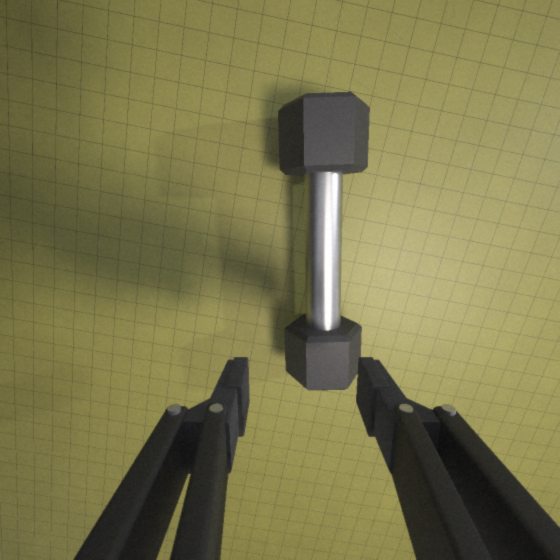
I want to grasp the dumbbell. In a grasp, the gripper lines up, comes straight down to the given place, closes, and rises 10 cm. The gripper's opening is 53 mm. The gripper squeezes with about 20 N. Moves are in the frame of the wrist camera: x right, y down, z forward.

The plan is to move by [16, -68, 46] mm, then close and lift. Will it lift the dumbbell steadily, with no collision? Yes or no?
No

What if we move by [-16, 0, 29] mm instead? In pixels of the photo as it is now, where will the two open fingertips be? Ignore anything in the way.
[226, 364] and [316, 364]

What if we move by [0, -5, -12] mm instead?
[246, 376] and [363, 376]

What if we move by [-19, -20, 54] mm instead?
[228, 324] and [308, 324]

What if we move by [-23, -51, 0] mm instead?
[202, 276] and [310, 275]
